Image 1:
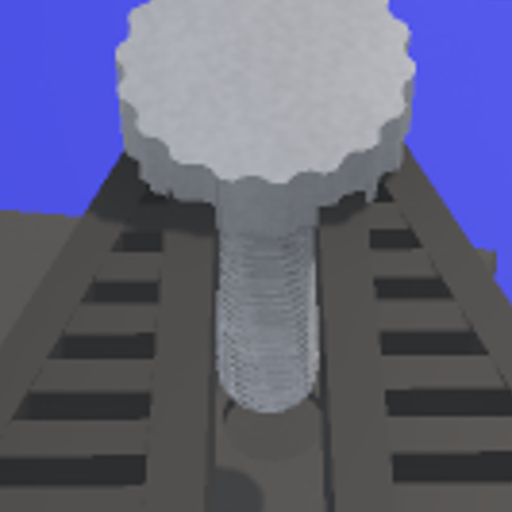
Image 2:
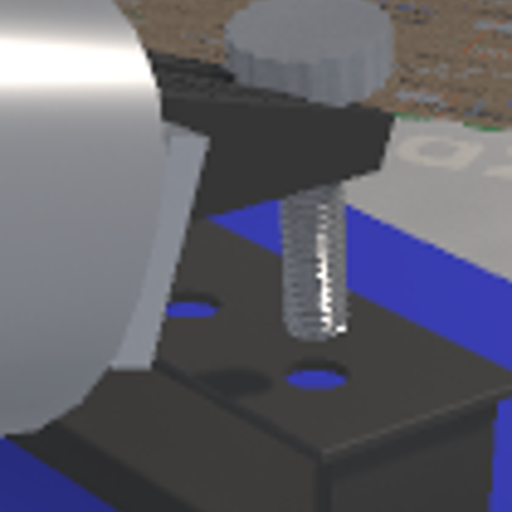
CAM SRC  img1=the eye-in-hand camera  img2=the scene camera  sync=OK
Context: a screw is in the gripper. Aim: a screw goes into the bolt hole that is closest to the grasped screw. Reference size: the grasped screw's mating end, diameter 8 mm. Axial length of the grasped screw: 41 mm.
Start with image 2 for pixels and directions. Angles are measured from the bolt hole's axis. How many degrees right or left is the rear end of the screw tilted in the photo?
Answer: 3.0° left.
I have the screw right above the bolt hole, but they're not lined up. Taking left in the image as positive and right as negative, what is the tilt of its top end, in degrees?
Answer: 3.0°
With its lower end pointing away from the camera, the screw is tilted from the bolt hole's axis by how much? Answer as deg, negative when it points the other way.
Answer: 6.3
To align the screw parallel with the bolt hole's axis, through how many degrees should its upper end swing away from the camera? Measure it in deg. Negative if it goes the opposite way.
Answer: 6.3
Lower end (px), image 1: [268, 371]
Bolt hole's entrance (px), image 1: [273, 418]
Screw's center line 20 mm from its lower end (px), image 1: [266, 235]
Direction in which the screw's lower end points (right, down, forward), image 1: [0.01, 0.57, 0.82]
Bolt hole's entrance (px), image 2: [315, 373]
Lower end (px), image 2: [315, 324]
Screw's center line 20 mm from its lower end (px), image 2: [311, 182]
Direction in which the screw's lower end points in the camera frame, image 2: [0.13, 0.83, 0.54]
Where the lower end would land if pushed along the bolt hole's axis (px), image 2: [314, 373]
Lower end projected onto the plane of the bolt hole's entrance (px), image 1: [271, 419]
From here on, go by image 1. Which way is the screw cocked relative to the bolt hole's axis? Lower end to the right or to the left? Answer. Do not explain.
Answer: Left
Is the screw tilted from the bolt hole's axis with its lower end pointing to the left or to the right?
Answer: Left
